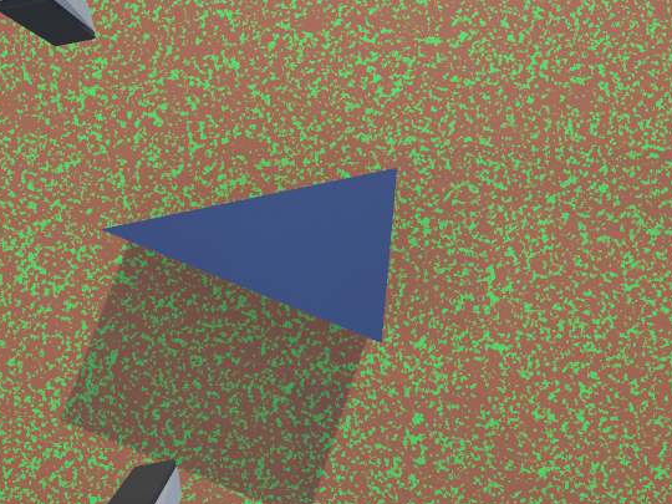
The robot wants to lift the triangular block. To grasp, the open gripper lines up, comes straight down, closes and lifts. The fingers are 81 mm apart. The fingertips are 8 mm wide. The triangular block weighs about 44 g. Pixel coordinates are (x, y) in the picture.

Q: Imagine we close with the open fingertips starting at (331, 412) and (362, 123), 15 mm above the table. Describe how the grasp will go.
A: It's held firmly, and lifts cleanly.
